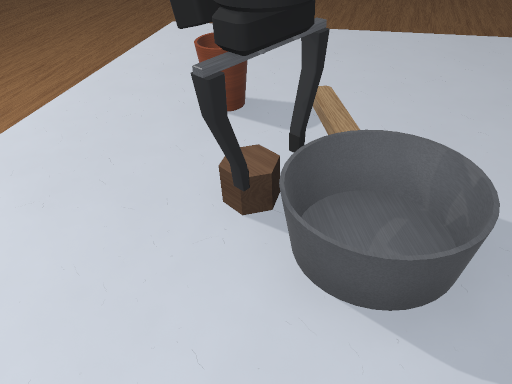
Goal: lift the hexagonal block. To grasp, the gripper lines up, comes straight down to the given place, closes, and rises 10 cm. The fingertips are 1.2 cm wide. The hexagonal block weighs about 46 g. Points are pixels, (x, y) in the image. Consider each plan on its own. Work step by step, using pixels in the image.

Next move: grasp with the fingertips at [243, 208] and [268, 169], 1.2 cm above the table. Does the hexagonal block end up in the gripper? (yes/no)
Way in: clear.
The fingers overlap it by 2.8 cm from their tips.
Width at the pads: 5.2 cm
Once gripped, the pads press on it about 10° from head-on.
Weight: about 46 g
Center of mass: [250, 179], 0.6 cm horizontally from the middle of where it's gripped
The pads can hold that.
Answer: yes

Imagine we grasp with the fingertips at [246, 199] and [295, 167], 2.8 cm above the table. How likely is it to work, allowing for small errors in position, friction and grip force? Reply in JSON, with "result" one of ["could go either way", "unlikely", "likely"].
Way in: clear.
The fingers overlap it by 1.1 cm from their tips.
They meet a corner or a slope.
That's too steep for friction to hold.
Answer: {"result": "unlikely"}

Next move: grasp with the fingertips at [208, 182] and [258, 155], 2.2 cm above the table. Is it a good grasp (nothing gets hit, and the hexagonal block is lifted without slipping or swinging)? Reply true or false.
Way in: clear.
The fingers overlap it by 1.8 cm from their tips.
They only catch its edge, so the first finger pushes it aside.
Answer: false

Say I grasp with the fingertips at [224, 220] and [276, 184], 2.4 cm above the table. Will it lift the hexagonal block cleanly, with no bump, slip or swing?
Way in: a finger hits the hexagonal block at [271, 167].
Answer: No

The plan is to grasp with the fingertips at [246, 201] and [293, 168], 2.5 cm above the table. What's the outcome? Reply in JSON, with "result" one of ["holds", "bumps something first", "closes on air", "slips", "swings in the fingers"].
Way in: clear.
The fingers overlap it by 1.5 cm from their tips.
They meet a corner or a slope.
That's too steep for friction to hold.
Answer: {"result": "slips"}
